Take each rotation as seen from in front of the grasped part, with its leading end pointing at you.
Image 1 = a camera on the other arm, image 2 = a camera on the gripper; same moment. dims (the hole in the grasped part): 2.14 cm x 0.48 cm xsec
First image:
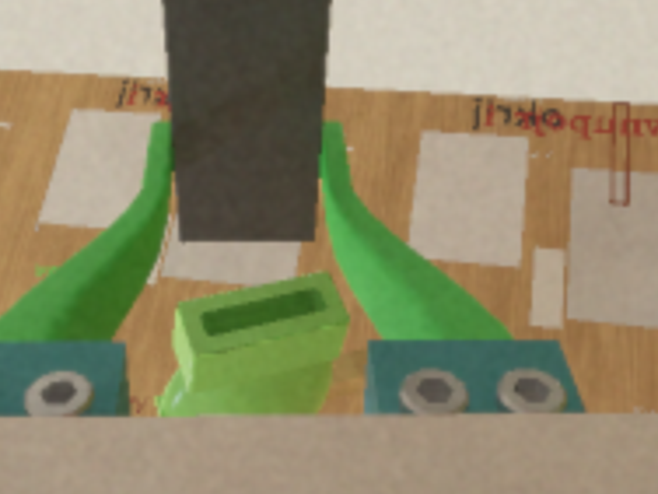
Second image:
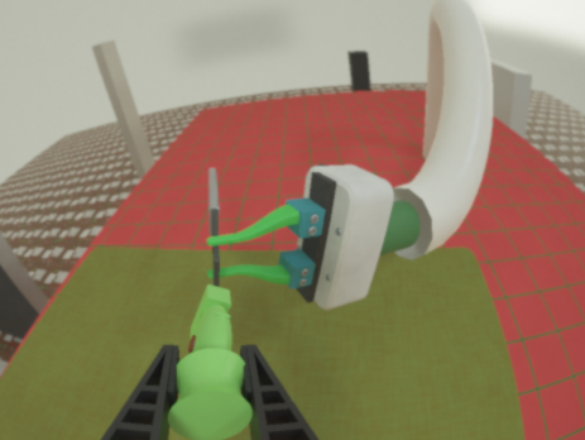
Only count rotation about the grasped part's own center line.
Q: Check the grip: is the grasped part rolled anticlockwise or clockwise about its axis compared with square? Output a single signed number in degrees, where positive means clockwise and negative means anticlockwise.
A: -18
